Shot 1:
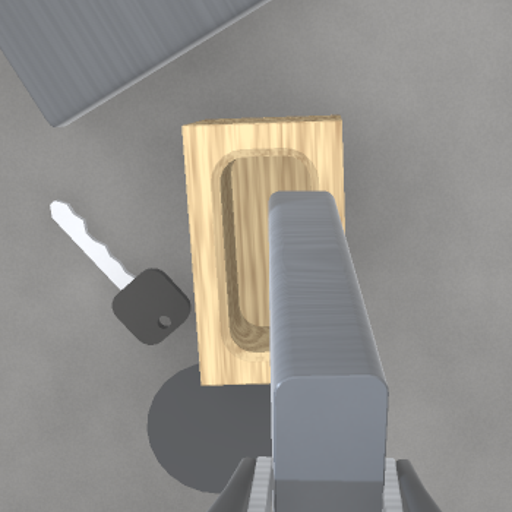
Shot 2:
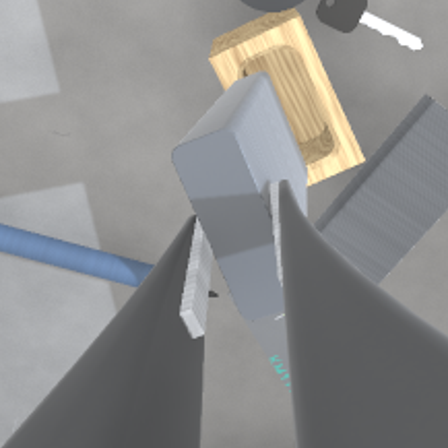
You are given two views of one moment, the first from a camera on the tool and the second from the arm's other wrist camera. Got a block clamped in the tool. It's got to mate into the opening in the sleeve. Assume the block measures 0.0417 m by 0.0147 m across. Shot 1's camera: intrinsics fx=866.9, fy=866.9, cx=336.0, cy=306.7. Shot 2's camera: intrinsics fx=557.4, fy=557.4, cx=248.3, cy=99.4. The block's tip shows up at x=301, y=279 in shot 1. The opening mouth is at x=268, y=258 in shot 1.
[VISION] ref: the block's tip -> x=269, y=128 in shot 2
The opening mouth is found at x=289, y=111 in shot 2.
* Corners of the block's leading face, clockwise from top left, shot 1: x=268, y=190, x=335, y=190, x=332, y=361, x=270, y=362
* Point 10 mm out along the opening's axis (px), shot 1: x=265, y=266
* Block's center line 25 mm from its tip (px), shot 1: x=306, y=323
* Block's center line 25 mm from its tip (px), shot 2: x=263, y=147
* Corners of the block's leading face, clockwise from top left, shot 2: x=228, y=83, x=266, y=68, x=309, y=173, x=272, y=186
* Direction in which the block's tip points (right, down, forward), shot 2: [0.11, -0.18, 0.98]
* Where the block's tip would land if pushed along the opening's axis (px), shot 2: x=267, y=115
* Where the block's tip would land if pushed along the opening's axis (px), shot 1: x=303, y=266

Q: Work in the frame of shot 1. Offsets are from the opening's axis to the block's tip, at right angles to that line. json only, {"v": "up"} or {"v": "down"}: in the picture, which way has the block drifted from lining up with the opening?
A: {"v": "down"}

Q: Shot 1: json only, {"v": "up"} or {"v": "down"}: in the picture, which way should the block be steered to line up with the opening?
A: {"v": "up"}

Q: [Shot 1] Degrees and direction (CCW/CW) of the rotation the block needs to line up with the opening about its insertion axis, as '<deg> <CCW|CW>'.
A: 3 CCW

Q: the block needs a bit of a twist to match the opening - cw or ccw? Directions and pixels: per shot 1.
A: ccw

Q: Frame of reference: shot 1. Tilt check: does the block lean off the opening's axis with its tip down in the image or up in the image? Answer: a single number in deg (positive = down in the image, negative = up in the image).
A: -9

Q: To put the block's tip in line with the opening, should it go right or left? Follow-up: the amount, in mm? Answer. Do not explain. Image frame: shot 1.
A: 8.5 mm left

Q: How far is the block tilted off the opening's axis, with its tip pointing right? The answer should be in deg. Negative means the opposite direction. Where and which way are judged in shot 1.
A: -4

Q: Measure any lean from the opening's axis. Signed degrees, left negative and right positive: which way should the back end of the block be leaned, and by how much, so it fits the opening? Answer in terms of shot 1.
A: -4°
